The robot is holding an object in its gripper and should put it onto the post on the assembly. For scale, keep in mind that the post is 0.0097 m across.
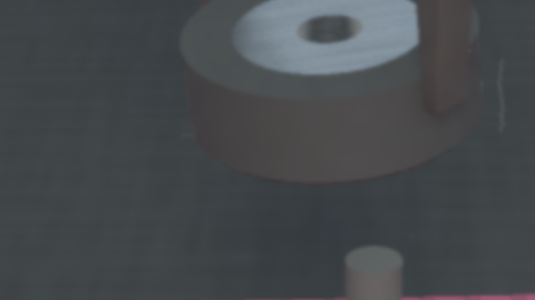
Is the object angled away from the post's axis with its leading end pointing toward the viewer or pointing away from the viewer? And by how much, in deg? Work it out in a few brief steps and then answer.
If it were straight, the object would be seen about 65° from end-on
It's seen about 62° from end-on
Its back end leans 65 - 62 = 3° toward the viewer, so its leading end points away from the viewer
=> Away, 3°

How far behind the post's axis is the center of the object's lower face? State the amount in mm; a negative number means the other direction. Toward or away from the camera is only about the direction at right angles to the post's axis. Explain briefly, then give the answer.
Leading end at [337, 113], post at [373, 259]
Gap along the axis ≈ 24.6 mm
Pushed straight on, it lands at [338, 241]
Its miss has a component of 18.1 px away from the viewer
Scale that way ≈ 2.8 px/mm
Offset = 18.1 / 2.8 = 6.5 mm
=> 6.5

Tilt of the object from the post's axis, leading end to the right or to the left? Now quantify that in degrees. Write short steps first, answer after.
Leading end at [337, 113]
10 mm back along its center line: [332, 59]
If it were straight, that would be at [336, 58]
The difference has a component of 4.2 px to the left
At about 6.07 px/mm, that's 4.2 / 6.07 = 0.7 mm
Its back end leans asin(0.7 / 10) = 4° that way, so its leading end points to the right
=> Right, 4°

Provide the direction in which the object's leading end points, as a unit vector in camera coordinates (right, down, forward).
[0.05, 0.82, 0.56]

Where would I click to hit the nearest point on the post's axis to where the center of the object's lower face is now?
[373, 130]
